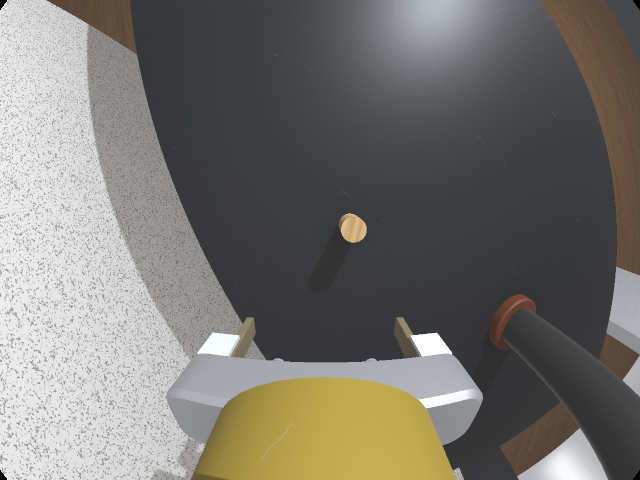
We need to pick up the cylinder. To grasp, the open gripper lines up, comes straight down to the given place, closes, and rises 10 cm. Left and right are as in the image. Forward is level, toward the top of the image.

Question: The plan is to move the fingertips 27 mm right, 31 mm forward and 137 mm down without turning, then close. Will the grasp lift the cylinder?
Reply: Yes

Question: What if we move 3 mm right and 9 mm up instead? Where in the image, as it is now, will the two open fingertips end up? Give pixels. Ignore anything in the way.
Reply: (256, 333) and (403, 332)

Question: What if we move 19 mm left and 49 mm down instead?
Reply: (248, 291) and (352, 292)
